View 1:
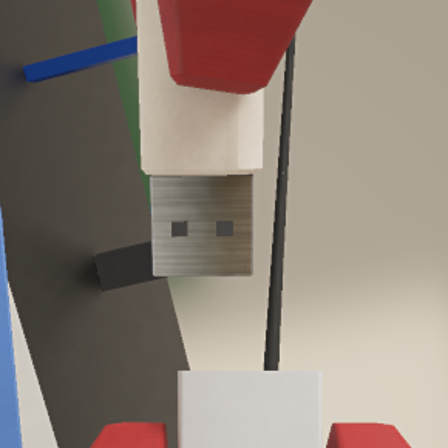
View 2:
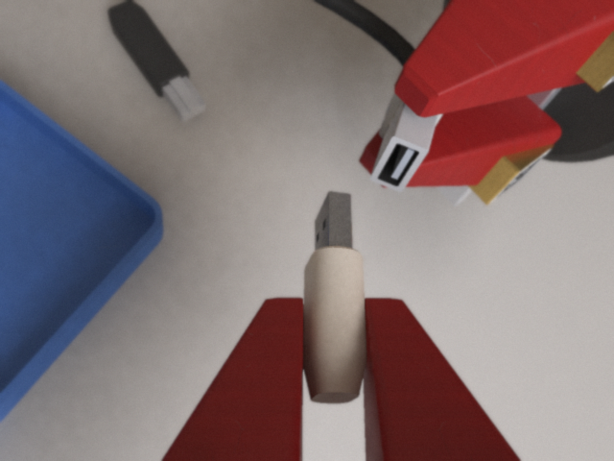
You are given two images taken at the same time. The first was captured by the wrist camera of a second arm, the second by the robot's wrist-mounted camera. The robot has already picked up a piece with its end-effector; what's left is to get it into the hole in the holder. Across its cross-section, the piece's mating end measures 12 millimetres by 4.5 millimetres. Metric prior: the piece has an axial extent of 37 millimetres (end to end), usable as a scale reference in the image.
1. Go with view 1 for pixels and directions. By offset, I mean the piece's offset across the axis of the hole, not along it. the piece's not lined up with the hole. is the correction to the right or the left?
to the right

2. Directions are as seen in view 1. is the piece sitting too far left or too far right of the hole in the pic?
too far left

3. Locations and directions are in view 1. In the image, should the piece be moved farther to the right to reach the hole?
Yes

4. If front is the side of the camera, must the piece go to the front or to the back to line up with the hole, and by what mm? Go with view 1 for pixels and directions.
To the front, 9.3 mm.

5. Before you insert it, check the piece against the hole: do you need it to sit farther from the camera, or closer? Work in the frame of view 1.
Closer

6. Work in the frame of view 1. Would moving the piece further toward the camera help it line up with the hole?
Yes

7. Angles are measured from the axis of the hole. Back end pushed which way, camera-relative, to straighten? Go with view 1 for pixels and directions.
Away from the camera.

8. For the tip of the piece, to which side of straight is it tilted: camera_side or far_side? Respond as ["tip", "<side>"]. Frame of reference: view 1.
["tip", "far_side"]
